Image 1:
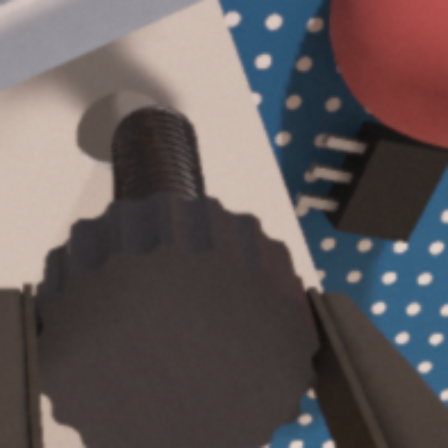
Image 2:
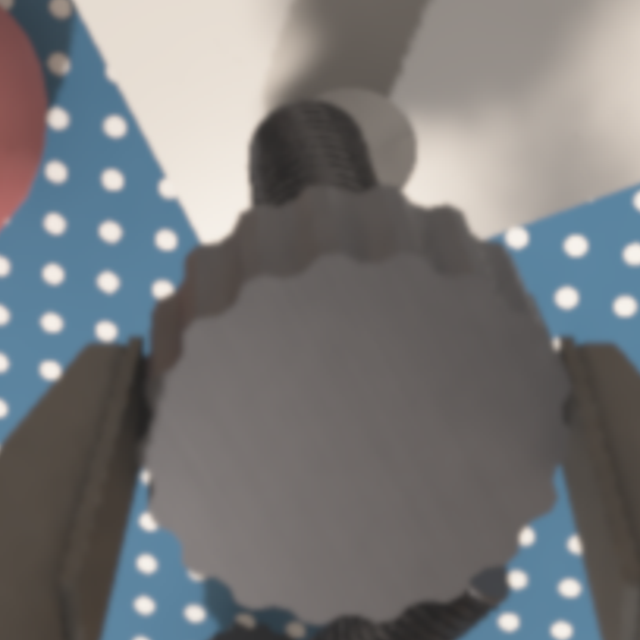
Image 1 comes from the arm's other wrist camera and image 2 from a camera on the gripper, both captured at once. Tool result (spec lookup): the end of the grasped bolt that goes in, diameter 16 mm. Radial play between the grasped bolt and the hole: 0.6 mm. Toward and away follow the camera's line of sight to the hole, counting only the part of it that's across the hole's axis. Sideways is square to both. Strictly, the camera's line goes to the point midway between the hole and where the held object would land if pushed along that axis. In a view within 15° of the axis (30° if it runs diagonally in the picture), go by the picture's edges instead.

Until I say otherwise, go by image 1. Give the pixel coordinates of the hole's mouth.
[121, 132]
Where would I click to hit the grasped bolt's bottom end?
[154, 141]
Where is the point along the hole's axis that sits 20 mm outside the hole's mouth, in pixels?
[147, 189]
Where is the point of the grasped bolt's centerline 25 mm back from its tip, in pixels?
[160, 214]
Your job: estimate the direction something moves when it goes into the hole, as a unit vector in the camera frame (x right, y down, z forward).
[-0.10, -0.48, 0.87]
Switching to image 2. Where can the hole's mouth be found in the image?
[352, 149]
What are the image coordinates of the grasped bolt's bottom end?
[306, 152]
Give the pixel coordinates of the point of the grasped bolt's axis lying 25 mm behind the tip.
[323, 244]
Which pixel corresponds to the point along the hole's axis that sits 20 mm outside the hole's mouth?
[333, 217]
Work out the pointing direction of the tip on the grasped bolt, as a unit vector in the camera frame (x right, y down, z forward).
[-0.10, -0.36, 0.93]
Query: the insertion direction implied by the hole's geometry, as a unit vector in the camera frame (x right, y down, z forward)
[0.11, -0.34, 0.93]
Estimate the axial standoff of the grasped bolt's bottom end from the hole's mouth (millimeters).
3.0
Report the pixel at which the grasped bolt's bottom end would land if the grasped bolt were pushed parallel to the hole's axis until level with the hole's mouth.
[310, 143]
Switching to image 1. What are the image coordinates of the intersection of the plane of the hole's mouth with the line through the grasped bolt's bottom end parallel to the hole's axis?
[150, 133]
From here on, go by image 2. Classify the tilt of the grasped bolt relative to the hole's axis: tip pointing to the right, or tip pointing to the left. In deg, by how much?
11.9° left
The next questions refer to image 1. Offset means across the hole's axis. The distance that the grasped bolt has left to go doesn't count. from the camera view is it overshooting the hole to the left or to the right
to the right
